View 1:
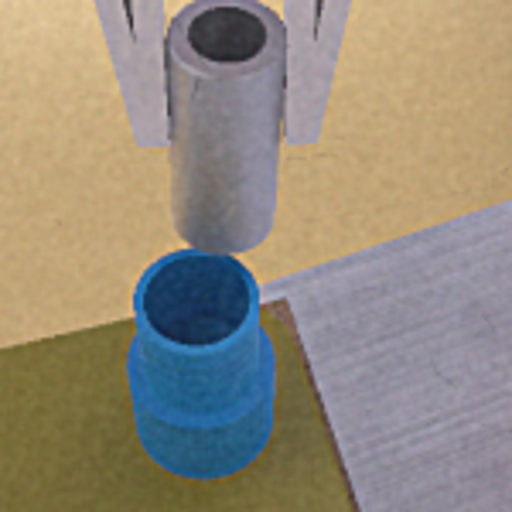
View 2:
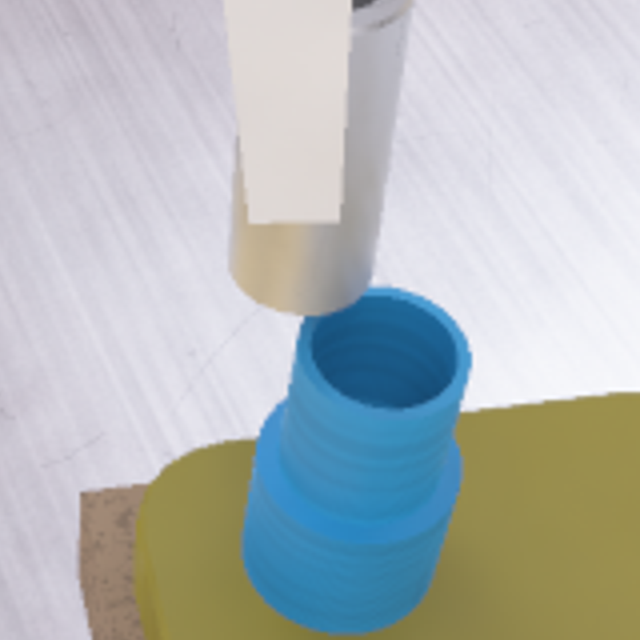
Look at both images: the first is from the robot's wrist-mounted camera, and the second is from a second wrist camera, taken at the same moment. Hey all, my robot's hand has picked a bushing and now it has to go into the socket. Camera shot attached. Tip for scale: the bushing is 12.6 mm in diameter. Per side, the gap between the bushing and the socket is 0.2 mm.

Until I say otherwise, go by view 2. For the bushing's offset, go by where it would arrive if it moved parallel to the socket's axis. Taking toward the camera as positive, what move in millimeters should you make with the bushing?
2.2 mm
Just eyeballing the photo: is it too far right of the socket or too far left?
It's too far left.
